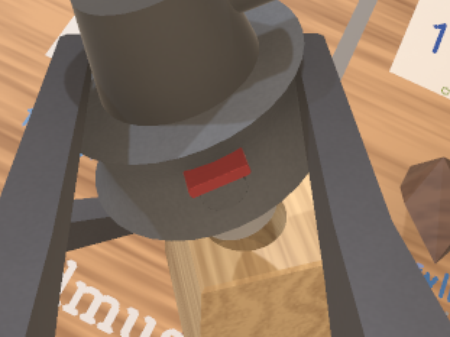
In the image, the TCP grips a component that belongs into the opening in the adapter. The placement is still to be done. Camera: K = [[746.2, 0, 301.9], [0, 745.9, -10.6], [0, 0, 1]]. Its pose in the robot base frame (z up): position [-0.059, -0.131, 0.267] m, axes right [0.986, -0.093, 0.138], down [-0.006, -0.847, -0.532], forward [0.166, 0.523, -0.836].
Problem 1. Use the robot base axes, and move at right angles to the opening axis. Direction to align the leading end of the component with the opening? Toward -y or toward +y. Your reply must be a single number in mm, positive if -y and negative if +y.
-9.0
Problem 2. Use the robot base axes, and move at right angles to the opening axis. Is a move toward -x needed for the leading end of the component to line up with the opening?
No
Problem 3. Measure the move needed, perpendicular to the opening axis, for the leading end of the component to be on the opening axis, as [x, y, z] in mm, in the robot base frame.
[2.4, 9.0, -4.2]
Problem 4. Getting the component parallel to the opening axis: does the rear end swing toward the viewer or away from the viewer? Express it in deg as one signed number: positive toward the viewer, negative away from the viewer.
-1.8
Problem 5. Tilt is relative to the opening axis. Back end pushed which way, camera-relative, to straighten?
Away from the camera.
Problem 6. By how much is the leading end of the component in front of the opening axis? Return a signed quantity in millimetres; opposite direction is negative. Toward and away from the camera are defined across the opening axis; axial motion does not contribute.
10.2
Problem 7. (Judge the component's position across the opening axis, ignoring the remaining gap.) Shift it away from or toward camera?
Away
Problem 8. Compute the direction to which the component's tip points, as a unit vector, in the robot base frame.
[0.31, -0.41, -0.86]
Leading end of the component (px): (238, 206)
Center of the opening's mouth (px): (243, 215)
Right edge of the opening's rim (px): (286, 216)
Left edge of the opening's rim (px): (200, 213)
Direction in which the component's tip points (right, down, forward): [0.23, 0.80, 0.55]
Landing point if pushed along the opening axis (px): (236, 251)
